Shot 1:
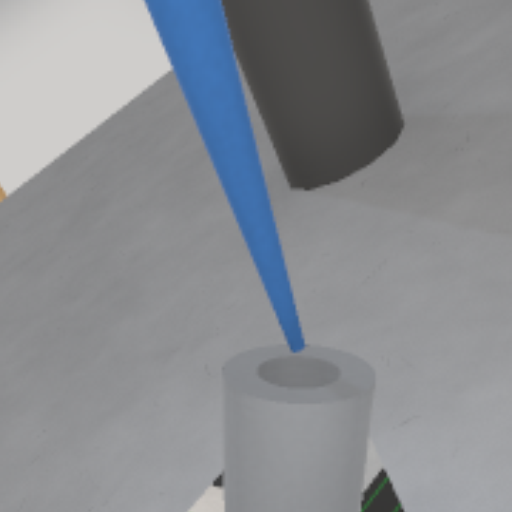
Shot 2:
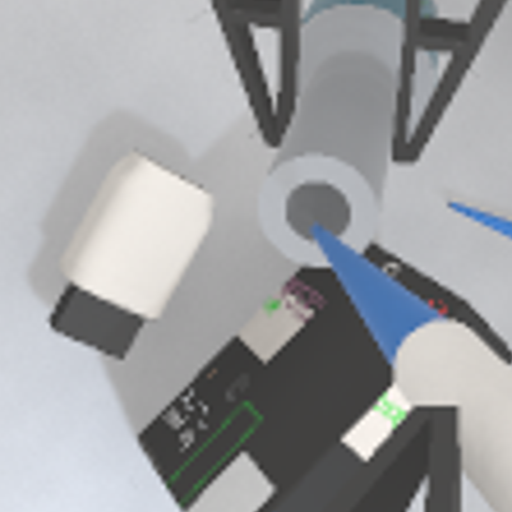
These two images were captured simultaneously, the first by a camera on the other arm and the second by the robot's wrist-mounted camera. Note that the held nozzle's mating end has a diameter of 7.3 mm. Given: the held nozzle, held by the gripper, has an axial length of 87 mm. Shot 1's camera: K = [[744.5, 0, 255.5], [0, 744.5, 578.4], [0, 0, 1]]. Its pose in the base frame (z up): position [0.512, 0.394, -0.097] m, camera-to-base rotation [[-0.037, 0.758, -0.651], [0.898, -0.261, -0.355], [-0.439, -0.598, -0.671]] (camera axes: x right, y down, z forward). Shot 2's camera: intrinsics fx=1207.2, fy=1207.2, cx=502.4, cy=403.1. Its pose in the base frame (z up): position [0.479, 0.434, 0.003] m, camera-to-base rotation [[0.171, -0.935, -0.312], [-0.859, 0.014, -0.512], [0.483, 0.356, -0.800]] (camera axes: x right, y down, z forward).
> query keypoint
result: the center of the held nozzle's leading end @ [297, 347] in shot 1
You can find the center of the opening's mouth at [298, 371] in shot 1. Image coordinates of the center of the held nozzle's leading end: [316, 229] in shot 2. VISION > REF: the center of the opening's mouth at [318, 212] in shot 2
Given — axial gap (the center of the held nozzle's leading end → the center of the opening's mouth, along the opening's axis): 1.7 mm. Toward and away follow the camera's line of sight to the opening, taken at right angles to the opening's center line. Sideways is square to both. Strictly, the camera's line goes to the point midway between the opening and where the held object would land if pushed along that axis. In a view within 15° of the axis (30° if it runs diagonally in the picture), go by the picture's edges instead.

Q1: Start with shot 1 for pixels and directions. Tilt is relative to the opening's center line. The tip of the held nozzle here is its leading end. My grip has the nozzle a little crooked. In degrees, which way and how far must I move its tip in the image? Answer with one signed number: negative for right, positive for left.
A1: 19°

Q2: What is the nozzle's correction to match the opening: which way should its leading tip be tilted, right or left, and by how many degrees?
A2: Left, 19 degrees

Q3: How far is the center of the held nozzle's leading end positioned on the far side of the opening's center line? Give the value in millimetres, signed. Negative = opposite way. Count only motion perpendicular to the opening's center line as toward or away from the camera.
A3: 1.5

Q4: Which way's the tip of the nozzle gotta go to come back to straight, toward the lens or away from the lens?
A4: Toward

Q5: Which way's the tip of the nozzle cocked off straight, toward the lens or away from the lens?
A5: Away
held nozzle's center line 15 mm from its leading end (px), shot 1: [245, 189]
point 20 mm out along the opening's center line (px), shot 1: [310, 127]
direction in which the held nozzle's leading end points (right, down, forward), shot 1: [0.32, 0.65, 0.69]
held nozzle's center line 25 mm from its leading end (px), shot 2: [373, 292]
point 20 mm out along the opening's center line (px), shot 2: [296, 281]
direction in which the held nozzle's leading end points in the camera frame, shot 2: [-0.37, -0.38, 0.85]
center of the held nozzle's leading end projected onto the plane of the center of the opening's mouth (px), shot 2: [318, 224]
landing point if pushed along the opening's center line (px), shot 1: [297, 365]

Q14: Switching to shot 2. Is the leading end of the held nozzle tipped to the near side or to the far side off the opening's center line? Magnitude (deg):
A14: 13° to the far side

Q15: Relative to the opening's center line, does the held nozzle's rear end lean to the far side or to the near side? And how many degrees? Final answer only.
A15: 13° to the near side
